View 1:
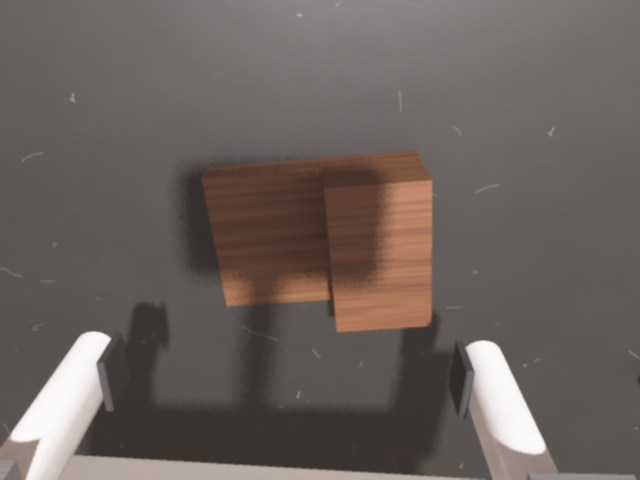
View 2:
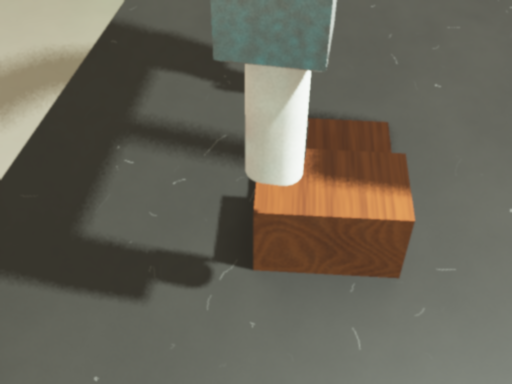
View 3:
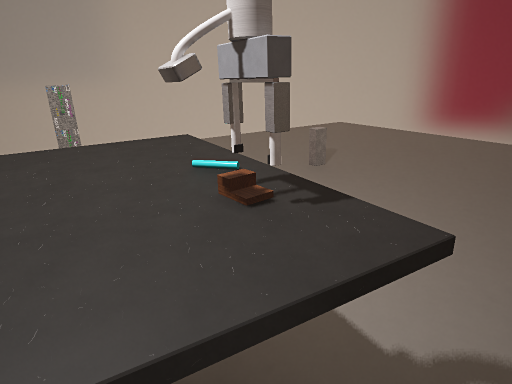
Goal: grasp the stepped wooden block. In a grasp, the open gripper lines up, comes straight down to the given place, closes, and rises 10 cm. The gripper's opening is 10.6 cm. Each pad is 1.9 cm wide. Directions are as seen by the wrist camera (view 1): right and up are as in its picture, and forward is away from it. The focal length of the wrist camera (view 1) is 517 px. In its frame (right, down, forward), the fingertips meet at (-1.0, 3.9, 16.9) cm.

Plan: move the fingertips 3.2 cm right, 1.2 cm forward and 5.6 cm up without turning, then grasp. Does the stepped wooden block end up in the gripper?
Yes

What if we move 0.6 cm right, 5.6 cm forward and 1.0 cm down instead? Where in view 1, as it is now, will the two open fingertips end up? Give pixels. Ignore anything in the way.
(189, 348) and (432, 354)

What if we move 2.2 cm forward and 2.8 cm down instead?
(148, 417) and (436, 424)

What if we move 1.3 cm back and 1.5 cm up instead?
(110, 314) and (462, 322)

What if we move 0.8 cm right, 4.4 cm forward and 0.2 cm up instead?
(186, 327) and (444, 333)

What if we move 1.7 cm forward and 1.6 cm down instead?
(144, 387) and (439, 394)

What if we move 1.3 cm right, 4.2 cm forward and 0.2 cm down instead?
(196, 336) and (457, 342)
